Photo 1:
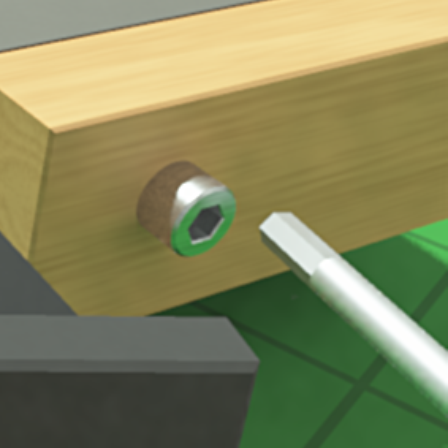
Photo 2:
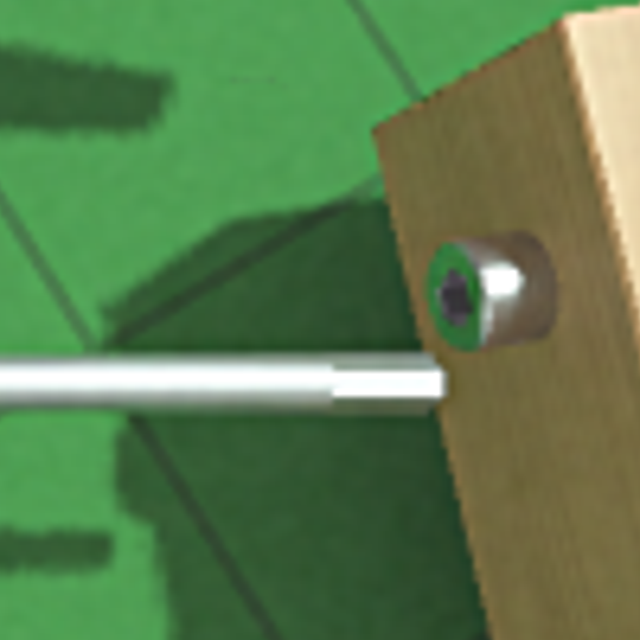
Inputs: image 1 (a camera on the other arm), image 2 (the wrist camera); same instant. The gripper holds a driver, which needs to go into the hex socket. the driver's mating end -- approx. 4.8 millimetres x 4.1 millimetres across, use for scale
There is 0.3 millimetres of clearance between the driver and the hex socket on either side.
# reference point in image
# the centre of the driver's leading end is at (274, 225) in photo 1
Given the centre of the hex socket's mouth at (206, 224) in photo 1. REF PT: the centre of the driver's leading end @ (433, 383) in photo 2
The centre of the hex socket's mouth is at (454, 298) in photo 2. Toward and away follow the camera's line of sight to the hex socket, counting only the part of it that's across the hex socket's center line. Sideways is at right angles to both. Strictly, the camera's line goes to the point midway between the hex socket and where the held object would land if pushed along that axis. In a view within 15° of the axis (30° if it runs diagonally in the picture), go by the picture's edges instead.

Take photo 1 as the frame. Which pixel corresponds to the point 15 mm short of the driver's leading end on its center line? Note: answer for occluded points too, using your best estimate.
(357, 301)

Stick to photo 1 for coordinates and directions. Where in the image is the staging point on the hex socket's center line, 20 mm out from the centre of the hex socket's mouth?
(335, 321)

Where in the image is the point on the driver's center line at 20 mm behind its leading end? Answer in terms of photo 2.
(209, 383)

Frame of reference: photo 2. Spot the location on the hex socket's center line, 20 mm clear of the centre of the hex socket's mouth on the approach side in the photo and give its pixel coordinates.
(238, 334)

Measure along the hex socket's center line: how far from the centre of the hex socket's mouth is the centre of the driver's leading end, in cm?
0.39 cm

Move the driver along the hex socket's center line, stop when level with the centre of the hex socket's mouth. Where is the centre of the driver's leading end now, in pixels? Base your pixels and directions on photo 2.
(475, 376)

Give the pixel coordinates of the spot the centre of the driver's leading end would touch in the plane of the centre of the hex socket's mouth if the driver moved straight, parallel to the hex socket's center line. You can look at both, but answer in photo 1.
(250, 209)

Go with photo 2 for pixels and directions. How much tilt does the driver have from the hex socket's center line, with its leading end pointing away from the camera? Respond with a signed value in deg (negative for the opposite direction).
-1

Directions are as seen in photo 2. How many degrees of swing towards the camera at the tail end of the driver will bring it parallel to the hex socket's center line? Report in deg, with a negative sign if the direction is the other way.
1

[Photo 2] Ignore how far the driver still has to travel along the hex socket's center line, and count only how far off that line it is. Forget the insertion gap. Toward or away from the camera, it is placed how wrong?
Too much toward the camera

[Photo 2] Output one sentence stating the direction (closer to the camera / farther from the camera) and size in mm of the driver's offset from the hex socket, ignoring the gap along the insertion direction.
The driver is 0.9 mm closer to the camera.

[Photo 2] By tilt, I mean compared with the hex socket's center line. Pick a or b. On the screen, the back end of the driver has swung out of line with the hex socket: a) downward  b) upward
b

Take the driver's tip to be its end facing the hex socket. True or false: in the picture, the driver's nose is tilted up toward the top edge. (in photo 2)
False

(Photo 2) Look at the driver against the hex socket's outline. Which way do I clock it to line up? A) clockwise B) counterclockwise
B

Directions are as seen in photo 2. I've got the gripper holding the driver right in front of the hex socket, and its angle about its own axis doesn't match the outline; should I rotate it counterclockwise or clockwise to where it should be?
Rotate it 8° counterclockwise.

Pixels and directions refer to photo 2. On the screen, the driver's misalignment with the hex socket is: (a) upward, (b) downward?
(b) downward

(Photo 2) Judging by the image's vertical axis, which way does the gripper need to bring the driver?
Up

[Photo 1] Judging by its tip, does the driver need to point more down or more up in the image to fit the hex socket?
down

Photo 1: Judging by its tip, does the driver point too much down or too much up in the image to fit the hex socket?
up
